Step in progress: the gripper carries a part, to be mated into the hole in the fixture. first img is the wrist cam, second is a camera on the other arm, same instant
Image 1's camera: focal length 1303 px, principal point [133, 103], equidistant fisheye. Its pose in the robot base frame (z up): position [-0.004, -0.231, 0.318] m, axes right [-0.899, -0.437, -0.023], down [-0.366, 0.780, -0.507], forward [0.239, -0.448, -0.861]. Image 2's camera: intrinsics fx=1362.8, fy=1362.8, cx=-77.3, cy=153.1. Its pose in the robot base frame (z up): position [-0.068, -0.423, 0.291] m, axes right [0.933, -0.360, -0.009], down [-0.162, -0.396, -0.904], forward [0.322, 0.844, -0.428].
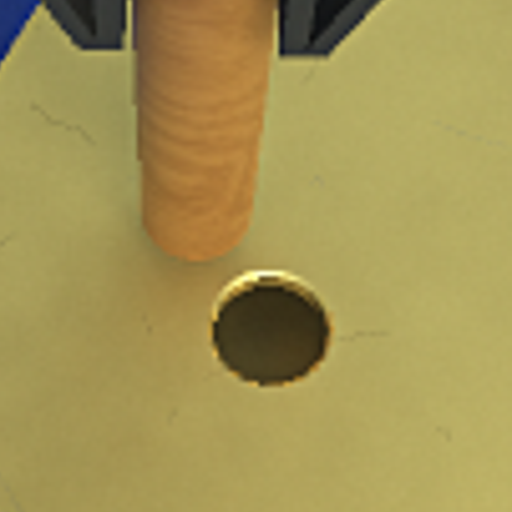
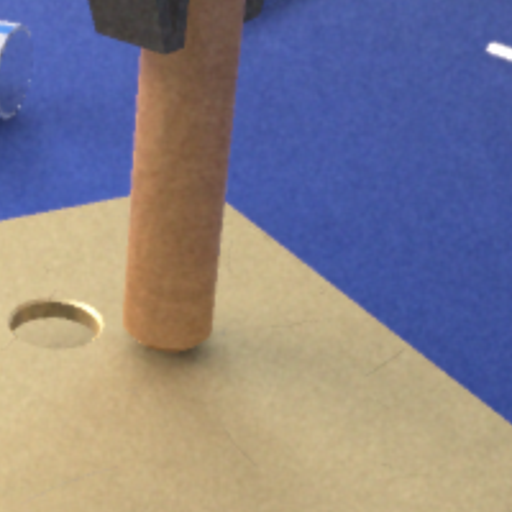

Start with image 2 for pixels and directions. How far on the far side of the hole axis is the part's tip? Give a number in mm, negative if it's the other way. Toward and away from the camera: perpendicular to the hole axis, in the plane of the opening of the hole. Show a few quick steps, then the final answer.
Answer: Image 2: tip at [166, 334], hole at [55, 322]
Image 1: tip at [196, 216], hole at [271, 327]
Let g be the gap along the axis, d the offset away from image 2's camera, and s the offset to the right in image 2
s ≈ 15.2 mm
In image 2 it looks -0.8 mm out along the axis: 0.85 g + 0.53 d - 0.03 s = -0.8
In image 1 it looks 10.4 mm out along the axis: 0.36 g - 0.69 d + 0.63 s = 10.4
Solving: g = 0.3 mm, d = -1.1 mm
Final answer: -1.1
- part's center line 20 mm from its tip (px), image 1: [199, 126]
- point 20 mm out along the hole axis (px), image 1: [287, 251]
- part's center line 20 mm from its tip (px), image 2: [177, 204]
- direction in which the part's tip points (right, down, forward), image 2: [0.00, 0.90, 0.43]
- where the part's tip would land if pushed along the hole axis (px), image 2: [166, 335]
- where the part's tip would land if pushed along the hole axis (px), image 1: [196, 217]
